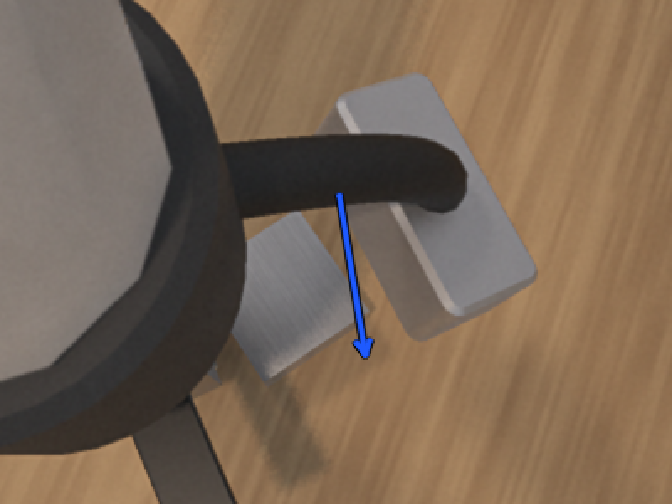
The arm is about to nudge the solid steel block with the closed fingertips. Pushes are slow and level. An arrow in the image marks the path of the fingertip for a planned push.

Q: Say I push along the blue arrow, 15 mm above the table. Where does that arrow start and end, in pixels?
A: From (339, 195) to (365, 354)

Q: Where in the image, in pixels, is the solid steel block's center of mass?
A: (282, 299)

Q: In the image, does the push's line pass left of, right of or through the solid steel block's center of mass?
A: Right of it

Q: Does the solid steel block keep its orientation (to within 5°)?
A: No.
